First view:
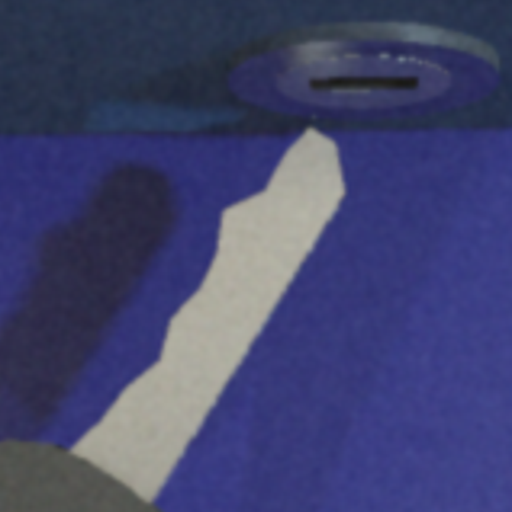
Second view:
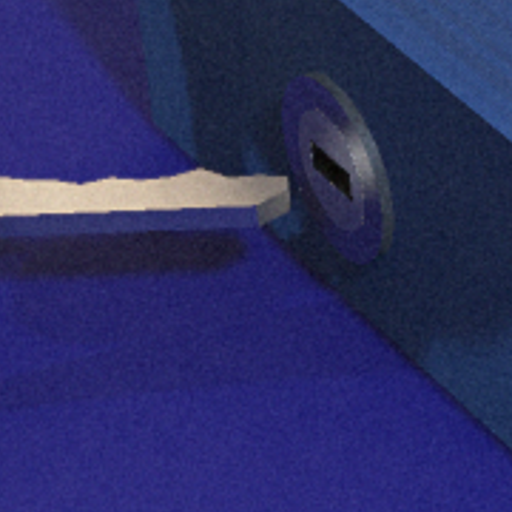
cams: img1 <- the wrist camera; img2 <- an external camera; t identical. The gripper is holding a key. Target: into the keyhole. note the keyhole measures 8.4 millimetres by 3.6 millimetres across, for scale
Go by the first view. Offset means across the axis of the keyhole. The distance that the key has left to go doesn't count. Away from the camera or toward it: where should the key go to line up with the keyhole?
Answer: Toward it
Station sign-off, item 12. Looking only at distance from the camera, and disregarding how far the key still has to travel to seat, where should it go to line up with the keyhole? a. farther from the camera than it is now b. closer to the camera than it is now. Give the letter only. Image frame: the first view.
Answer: b
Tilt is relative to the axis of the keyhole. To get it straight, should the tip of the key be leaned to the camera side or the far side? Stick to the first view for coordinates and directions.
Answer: Lean it 1.6° to the far side.
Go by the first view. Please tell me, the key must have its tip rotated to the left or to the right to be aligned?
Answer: To the left.
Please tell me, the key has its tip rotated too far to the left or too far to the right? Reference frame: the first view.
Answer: Too far to the right.
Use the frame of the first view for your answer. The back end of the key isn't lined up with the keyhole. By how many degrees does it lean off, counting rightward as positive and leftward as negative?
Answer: -32.0°
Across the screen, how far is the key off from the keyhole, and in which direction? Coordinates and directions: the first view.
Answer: 3.3 mm to the left
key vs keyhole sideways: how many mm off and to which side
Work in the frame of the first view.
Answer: 3.3 mm, left
